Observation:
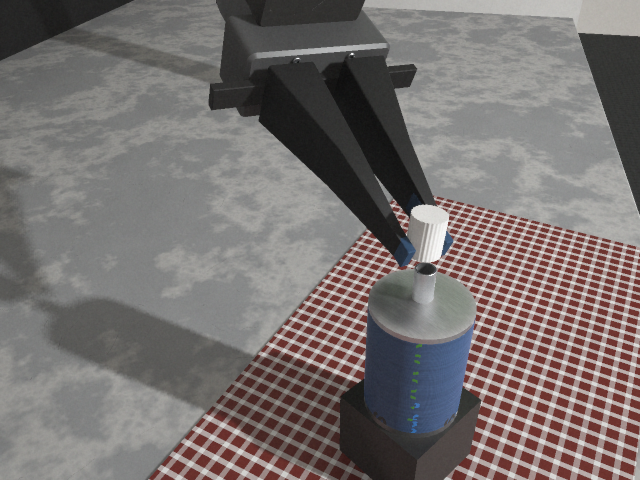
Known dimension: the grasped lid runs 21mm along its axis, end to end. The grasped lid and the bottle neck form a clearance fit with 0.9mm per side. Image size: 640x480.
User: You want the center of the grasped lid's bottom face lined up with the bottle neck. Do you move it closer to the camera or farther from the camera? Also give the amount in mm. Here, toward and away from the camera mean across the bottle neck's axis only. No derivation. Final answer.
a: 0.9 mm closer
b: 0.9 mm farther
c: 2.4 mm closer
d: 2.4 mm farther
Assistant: c
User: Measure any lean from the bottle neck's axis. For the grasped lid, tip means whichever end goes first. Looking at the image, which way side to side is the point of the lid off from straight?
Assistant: Left
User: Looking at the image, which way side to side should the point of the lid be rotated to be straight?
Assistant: Right
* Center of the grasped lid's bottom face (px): (422, 251)
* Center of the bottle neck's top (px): (425, 268)
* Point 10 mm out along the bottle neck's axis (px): (427, 251)
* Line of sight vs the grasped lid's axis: 57°
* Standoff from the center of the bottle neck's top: 7.8 mm
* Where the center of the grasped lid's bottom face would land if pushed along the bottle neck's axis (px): (421, 265)
